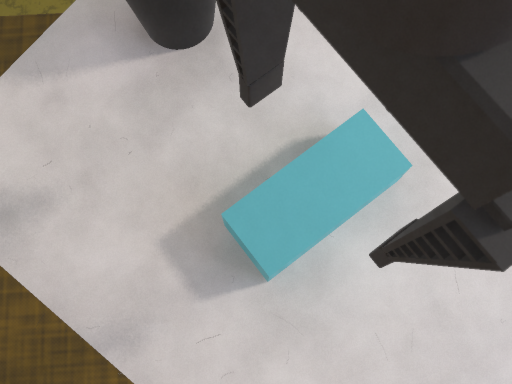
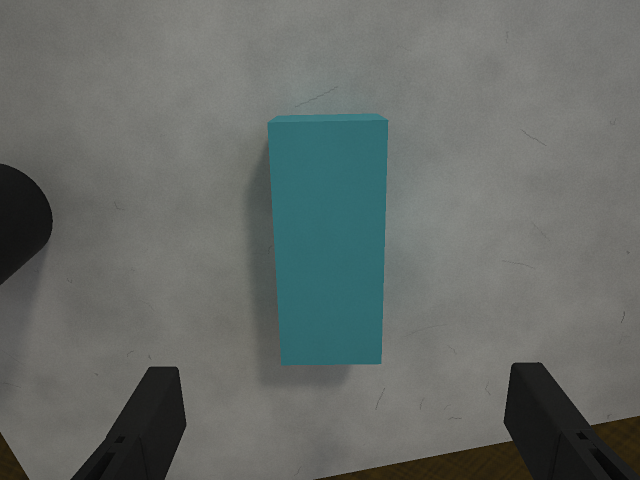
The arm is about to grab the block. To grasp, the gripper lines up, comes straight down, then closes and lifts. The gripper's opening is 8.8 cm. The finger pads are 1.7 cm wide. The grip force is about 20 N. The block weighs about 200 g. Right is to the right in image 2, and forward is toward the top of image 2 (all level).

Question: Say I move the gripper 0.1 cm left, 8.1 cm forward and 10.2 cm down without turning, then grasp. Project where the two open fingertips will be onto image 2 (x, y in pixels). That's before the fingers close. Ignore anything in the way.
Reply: (232, 84) and (438, 79)

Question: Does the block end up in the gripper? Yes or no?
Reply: No

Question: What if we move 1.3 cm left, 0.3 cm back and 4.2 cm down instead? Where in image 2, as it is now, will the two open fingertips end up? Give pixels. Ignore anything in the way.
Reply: (183, 327) and (425, 324)
